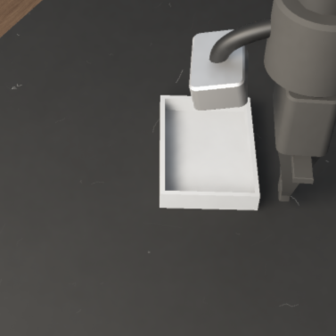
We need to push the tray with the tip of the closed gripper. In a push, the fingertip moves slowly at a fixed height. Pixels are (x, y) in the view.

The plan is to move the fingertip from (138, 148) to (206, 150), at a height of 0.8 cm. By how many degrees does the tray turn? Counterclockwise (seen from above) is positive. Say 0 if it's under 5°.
0
